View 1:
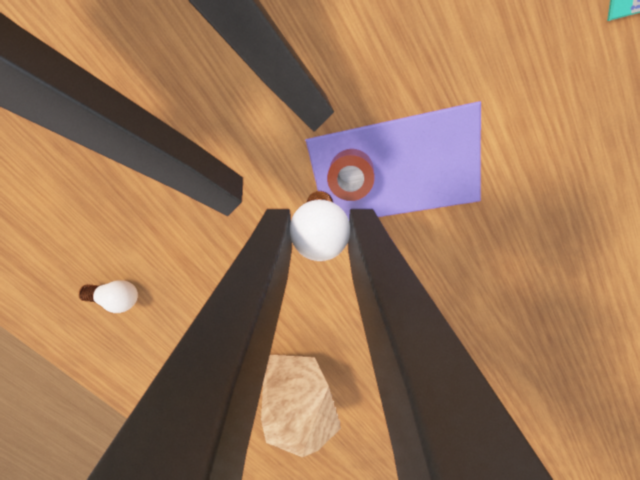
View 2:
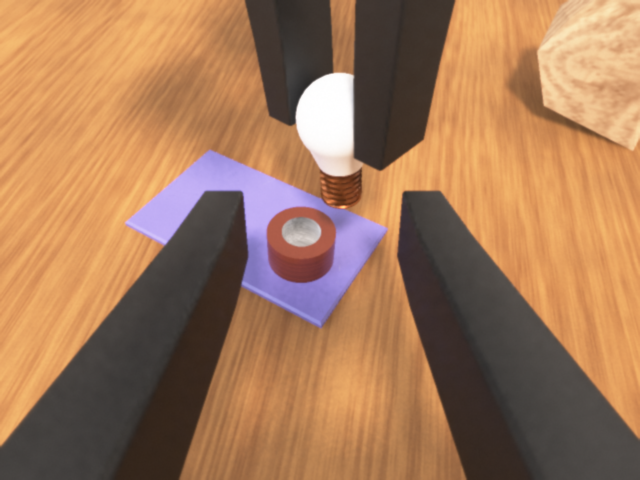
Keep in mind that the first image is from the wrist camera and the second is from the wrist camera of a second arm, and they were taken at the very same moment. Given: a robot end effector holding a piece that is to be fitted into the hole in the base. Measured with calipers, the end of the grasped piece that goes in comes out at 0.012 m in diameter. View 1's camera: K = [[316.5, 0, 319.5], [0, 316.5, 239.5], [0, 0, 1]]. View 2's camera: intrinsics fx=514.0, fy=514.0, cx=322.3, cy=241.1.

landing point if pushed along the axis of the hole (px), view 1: (325, 185)
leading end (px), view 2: (341, 196)
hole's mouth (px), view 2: (301, 231)
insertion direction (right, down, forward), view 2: [-0.04, 0.65, 0.76]

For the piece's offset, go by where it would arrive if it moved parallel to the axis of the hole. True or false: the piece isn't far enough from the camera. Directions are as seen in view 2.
True

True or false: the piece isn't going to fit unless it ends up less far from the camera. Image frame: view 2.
False
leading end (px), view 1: (319, 202)
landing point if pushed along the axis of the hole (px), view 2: (336, 245)

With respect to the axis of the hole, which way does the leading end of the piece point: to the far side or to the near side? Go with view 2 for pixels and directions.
near side

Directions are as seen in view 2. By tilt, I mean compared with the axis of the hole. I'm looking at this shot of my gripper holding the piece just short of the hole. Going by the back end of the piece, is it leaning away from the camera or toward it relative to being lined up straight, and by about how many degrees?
Away from the camera, 5°
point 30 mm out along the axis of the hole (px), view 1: (347, 203)
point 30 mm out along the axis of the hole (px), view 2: (302, 161)
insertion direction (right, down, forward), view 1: [0.12, -0.49, 0.86]
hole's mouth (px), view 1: (350, 179)
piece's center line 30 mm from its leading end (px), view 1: (319, 236)
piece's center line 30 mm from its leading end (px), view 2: (338, 103)
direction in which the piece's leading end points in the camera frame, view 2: [0.05, 0.71, 0.70]

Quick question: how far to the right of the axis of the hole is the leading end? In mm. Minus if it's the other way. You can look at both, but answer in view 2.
+11.7

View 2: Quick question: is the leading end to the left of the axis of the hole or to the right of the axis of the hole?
right

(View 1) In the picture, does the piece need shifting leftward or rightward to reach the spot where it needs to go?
It needs shifting rightward.

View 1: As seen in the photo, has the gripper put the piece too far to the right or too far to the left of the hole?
It has put it too far to the left.
